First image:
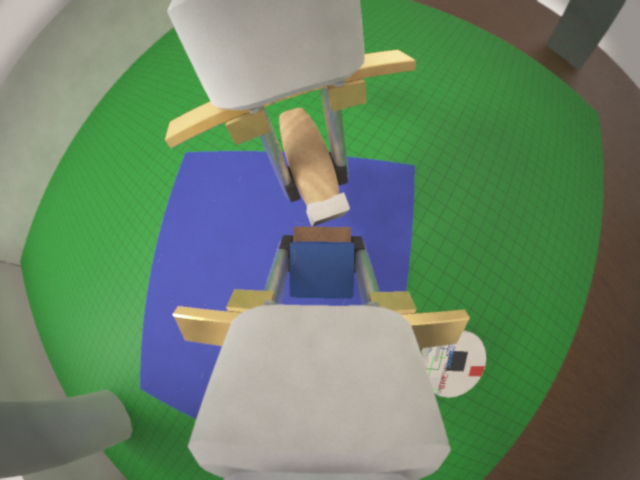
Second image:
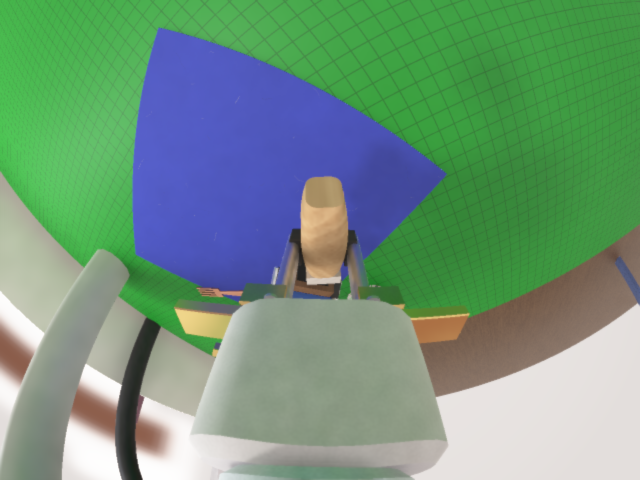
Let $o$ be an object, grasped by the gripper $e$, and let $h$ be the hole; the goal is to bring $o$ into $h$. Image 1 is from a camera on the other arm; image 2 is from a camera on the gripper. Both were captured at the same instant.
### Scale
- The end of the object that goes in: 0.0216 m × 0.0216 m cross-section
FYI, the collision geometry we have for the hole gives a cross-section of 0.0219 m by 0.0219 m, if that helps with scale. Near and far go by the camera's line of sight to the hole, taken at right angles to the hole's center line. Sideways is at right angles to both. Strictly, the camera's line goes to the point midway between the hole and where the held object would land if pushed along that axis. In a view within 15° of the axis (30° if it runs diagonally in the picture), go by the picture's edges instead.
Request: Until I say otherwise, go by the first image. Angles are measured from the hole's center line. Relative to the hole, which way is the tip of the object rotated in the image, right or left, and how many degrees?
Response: Right, 20 degrees
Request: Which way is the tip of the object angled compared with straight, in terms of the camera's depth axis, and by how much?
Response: Away from the camera, 2°
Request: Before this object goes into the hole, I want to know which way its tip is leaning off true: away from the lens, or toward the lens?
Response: Away from the lens
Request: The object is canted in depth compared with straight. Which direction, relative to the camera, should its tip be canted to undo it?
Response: Toward the camera
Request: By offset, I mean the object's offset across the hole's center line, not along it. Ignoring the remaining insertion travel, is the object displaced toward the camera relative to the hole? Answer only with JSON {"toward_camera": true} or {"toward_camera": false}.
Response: {"toward_camera": true}
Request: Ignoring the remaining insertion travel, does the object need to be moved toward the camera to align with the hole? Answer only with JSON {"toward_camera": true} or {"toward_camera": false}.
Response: {"toward_camera": false}
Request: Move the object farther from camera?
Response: Yes
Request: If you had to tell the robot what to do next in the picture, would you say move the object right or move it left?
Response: I'd say move it left.
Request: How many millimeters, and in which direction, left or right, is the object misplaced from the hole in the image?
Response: 4.5 mm, right
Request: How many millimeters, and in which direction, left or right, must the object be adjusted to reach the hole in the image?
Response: 4.5 mm, left
